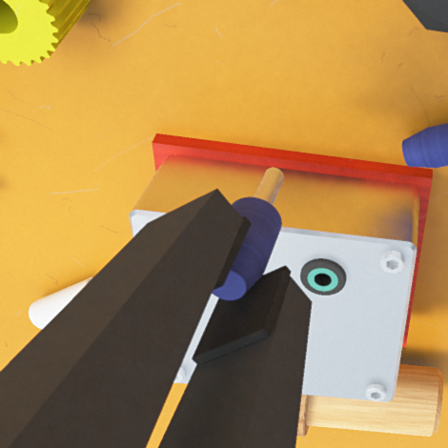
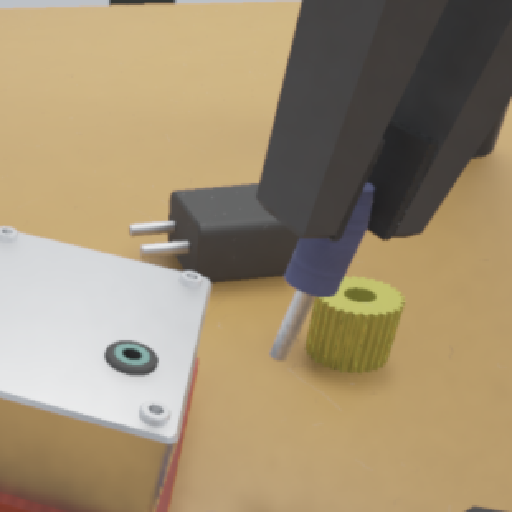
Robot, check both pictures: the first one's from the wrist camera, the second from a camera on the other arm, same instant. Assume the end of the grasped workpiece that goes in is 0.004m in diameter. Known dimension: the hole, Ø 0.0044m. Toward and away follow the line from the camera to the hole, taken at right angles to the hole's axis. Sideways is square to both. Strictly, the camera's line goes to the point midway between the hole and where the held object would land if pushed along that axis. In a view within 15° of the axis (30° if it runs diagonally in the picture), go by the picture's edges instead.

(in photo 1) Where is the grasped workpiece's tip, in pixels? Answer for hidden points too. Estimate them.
(275, 174)

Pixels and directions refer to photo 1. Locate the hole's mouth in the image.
(322, 279)

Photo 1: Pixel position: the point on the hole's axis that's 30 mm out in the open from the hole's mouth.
(302, 371)

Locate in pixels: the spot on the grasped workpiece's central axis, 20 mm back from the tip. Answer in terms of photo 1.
(252, 225)

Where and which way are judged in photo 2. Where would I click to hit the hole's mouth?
(132, 354)

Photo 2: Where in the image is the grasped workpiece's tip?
(277, 358)

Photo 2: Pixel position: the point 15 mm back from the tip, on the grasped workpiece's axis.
(304, 296)

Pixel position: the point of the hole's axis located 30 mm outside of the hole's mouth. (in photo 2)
(163, 217)

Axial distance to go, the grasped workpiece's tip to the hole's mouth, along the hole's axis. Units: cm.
0.11 cm

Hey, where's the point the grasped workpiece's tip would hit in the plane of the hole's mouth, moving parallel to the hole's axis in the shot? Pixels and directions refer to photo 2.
(275, 362)

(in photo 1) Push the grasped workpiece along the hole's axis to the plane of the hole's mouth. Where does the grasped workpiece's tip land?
(276, 171)

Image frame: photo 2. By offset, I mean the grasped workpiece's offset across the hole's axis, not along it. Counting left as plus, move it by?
29.0 mm

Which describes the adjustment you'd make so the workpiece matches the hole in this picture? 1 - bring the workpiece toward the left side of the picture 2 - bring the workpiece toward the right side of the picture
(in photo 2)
1

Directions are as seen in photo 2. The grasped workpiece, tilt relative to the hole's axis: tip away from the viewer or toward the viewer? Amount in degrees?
toward, 1 degree

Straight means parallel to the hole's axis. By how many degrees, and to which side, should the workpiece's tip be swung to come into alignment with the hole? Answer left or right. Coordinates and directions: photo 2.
2 degrees, right

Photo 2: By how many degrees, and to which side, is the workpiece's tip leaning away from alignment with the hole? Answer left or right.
2 degrees, left

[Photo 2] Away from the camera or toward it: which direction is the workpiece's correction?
Toward the camera.

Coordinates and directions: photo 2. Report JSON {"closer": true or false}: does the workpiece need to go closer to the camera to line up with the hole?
{"closer": true}
